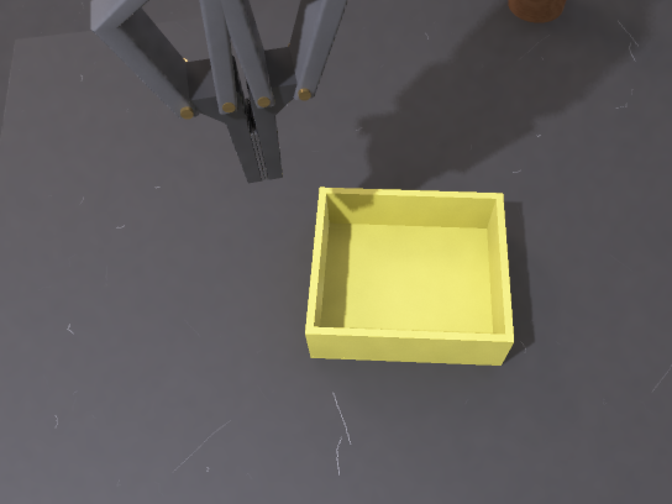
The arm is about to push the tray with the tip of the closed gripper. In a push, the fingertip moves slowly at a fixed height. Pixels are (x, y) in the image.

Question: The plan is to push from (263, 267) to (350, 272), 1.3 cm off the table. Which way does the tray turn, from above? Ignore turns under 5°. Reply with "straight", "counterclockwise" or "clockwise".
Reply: straight

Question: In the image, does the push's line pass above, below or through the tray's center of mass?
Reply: Through it

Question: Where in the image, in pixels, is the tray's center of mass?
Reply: (407, 278)

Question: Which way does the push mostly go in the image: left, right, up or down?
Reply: right
